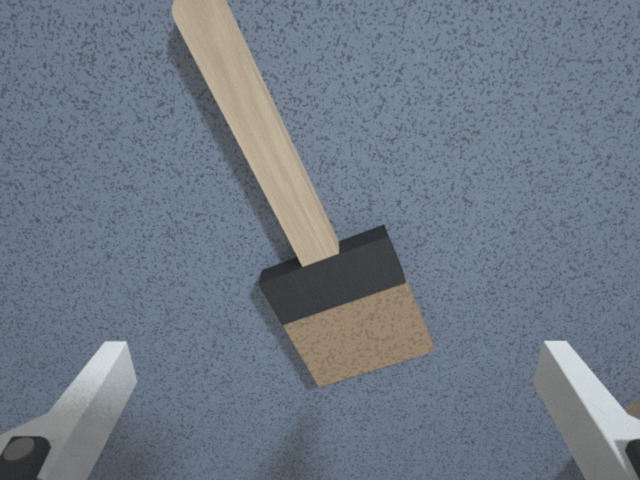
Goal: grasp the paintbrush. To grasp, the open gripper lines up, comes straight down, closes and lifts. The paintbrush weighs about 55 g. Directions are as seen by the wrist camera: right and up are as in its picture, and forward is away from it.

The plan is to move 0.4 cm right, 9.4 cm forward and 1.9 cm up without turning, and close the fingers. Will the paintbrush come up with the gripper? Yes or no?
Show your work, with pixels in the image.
Open fingertips: (226, 265) and (445, 264)
Their height above the table: 1.6 cm
Way in: clear.
Between the pads: nothing. They close 0.3 cm short of it.
Answer: No

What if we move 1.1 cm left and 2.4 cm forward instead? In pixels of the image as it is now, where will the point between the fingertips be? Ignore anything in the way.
(294, 340)

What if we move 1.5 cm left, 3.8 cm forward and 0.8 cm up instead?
(284, 307)

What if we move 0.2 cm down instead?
(332, 371)

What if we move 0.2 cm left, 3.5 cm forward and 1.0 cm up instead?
(324, 301)
